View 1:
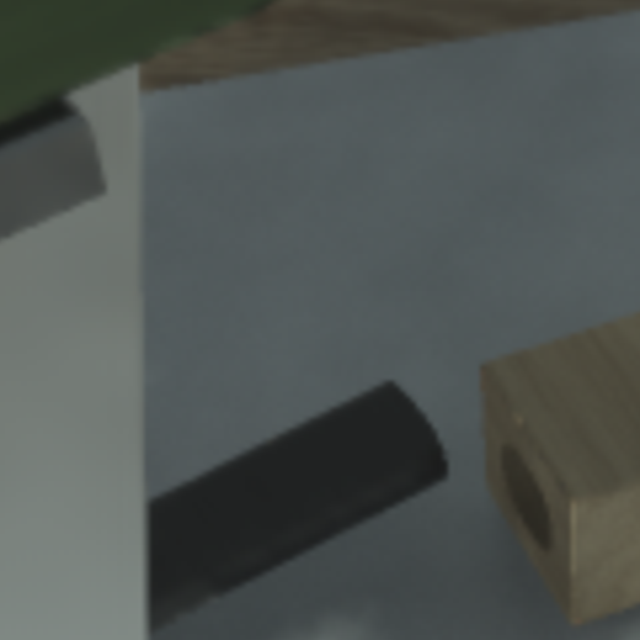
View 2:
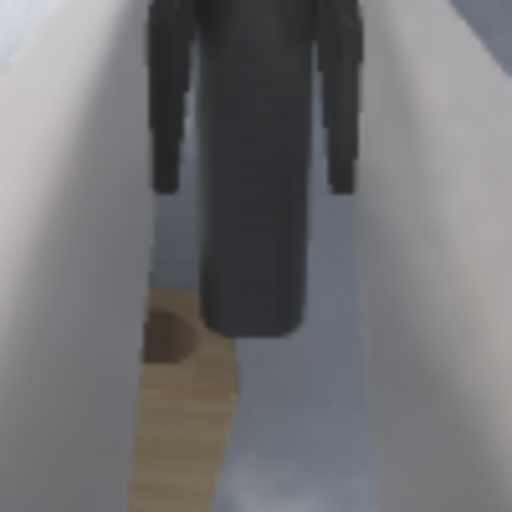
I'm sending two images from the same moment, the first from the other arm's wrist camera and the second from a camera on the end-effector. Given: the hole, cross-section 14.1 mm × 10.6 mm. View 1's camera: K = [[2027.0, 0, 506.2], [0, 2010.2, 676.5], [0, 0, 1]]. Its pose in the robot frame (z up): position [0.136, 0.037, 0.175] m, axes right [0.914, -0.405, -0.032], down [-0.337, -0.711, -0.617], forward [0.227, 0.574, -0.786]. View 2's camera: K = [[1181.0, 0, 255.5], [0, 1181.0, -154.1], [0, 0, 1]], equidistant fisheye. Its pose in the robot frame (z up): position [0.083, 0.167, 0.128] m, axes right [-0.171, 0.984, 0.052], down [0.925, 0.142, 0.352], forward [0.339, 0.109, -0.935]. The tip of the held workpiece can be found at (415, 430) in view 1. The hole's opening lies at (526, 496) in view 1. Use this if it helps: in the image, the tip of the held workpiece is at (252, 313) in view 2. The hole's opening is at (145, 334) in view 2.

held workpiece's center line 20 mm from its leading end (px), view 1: (259, 510)
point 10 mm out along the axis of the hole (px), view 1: (442, 525)
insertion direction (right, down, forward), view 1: [0.91, -0.34, 0.23]
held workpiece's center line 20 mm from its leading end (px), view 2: (253, 188)
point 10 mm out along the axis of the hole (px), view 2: (154, 280)
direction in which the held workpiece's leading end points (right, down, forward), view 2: [-0.01, 0.95, 0.32]
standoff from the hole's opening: 7.6 mm
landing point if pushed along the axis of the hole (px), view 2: (243, 353)
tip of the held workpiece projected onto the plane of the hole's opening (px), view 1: (478, 409)
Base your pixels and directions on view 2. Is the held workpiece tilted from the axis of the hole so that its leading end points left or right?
right
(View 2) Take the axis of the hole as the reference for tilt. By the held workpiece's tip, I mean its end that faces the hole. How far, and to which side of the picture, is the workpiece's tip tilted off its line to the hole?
10° to the right
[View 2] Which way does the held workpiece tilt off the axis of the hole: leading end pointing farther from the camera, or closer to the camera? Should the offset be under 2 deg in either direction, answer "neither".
neither
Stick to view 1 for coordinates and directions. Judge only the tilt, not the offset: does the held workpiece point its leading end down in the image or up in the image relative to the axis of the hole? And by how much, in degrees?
8 deg up
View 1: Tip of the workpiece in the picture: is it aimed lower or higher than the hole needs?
higher
